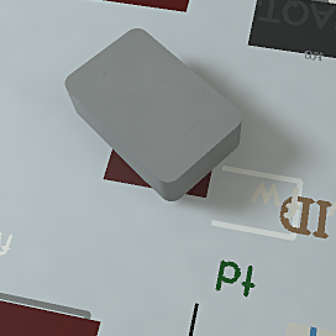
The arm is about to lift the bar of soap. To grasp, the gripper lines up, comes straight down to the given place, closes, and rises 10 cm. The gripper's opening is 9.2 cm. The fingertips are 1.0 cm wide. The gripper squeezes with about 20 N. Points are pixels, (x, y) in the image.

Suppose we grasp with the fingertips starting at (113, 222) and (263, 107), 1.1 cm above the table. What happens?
It's held firmly, and lifts cleanly.
